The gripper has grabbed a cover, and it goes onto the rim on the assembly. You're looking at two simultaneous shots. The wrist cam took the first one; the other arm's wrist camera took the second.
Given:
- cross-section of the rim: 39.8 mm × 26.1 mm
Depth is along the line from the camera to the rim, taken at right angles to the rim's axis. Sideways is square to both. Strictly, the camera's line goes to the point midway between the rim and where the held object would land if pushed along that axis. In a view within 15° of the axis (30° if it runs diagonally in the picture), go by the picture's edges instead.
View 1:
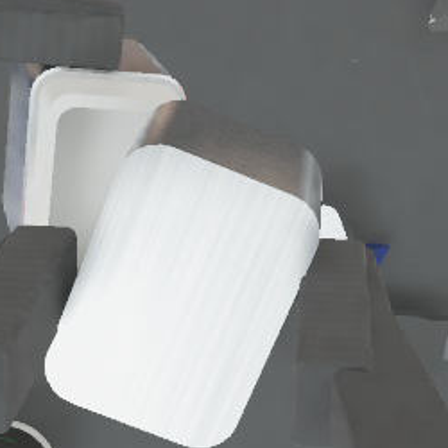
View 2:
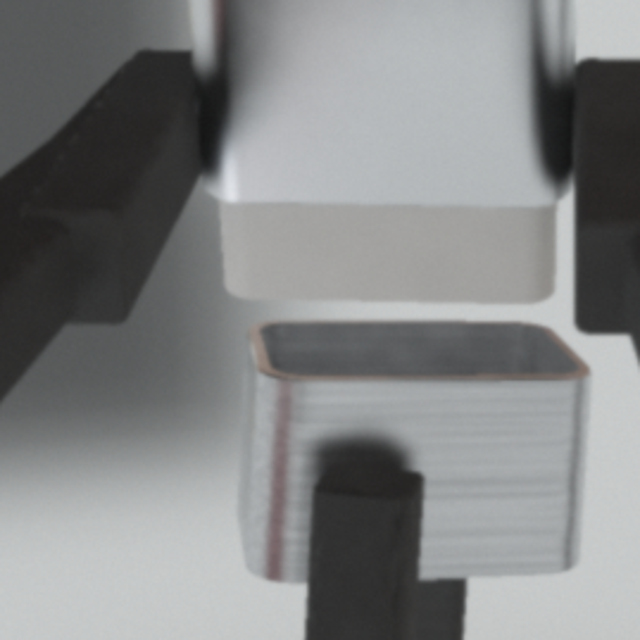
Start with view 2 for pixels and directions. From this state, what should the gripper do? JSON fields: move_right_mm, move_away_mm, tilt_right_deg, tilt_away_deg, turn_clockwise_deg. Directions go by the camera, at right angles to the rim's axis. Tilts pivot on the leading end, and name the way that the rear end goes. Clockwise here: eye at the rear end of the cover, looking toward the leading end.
{"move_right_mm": -2.1, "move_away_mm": -10.6, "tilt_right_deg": 5, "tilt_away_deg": 18, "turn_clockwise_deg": -14}
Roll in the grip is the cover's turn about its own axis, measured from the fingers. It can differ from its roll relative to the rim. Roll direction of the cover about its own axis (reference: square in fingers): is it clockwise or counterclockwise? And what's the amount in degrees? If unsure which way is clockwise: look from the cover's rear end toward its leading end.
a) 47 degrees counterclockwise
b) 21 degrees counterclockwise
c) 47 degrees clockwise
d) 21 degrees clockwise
d
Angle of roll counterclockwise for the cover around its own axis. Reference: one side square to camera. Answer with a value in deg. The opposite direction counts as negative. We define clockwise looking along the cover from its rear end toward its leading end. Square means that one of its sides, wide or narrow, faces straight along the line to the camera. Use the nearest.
-11
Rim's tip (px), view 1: (113, 202)
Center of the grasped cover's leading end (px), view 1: (198, 240)
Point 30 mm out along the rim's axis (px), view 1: (143, 261)
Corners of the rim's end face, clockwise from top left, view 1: (50, 92), (195, 102), (171, 304), (32, 302)
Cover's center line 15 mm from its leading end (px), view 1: (187, 274)
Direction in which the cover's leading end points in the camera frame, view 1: [0.02, -0.32, 0.95]
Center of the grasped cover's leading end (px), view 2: (416, 347)
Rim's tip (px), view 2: (398, 246)
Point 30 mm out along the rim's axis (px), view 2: (403, 444)
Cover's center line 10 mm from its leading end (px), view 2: (411, 419)
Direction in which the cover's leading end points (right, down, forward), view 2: [0.06, -1.00, -0.07]
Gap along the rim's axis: 21.9 mm
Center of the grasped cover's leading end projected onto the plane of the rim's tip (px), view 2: (413, 206)
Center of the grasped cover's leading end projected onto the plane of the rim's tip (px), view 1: (171, 200)
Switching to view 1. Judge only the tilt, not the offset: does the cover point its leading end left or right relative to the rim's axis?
Right
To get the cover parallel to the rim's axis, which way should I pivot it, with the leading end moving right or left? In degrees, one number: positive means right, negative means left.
-17
